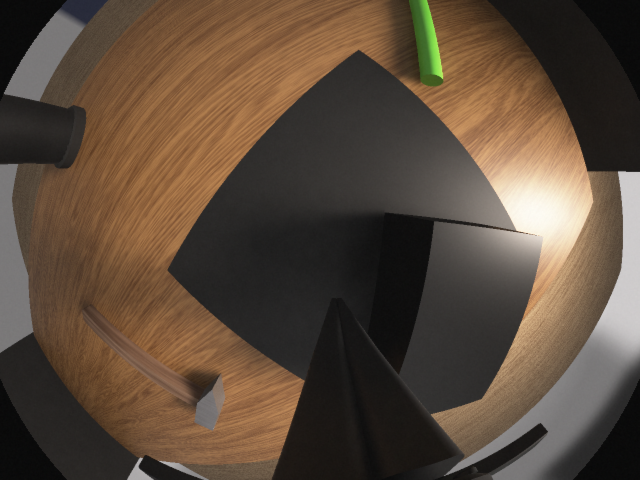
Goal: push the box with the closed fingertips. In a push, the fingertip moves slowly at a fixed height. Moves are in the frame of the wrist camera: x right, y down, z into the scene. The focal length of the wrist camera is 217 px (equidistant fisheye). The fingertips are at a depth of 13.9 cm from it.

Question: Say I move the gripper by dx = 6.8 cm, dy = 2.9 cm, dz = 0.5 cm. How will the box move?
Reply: It slides, and turns counterclockwise by about 25° (seen from above).
